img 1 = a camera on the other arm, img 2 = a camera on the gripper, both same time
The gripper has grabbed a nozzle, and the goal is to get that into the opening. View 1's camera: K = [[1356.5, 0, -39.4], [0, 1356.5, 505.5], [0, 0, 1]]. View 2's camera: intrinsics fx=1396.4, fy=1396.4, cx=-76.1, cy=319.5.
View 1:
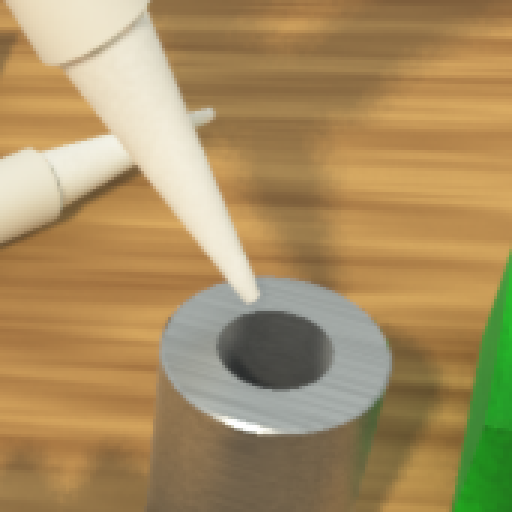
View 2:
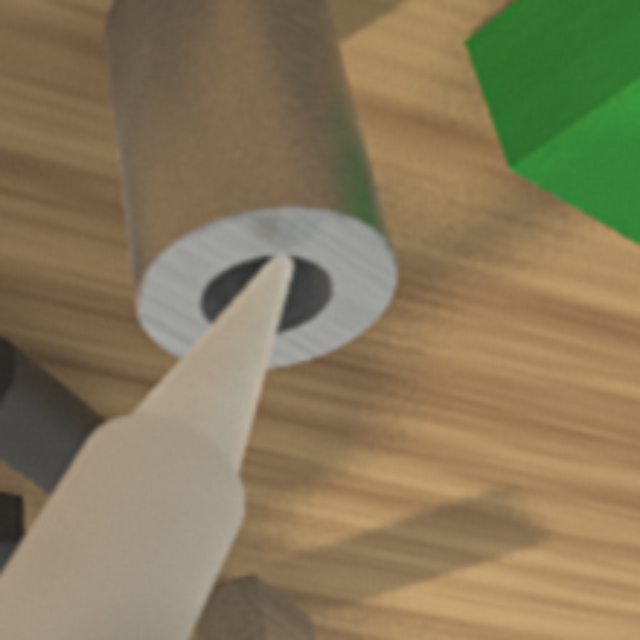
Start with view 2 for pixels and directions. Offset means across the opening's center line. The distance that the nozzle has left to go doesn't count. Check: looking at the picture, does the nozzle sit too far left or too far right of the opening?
Too far right
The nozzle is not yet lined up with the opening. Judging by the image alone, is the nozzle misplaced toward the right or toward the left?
Toward the right
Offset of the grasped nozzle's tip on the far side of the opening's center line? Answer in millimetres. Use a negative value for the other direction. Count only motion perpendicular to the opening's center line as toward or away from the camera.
-8
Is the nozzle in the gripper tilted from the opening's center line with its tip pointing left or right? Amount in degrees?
Right, 19°
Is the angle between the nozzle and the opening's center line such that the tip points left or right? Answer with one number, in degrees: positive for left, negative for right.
-19
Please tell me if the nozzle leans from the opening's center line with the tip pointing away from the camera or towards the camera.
Away
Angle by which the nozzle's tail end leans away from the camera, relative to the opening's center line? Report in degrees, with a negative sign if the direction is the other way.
-27
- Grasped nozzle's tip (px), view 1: (251, 297)
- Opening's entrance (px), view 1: (275, 349)
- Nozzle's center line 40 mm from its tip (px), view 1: (95, 25)
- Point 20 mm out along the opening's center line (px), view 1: (297, 217)
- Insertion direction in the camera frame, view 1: [0.05, 0.65, 0.76]
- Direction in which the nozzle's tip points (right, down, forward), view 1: [0.54, 0.68, 0.49]
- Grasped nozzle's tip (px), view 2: (282, 264)
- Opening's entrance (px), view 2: (266, 297)
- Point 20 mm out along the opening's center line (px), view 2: (296, 453)
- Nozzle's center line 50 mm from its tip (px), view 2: (119, 561)
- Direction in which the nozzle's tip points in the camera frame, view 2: [0.44, -0.49, 0.75]
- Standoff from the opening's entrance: 2 mm
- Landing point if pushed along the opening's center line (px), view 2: (279, 250)
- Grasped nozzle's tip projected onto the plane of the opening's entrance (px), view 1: (250, 308)
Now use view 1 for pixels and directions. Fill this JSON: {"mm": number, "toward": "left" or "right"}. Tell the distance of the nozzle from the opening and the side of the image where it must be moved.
{"mm": 4, "toward": "right"}
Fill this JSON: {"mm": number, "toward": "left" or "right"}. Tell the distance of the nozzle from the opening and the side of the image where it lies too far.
{"mm": 4, "toward": "left"}
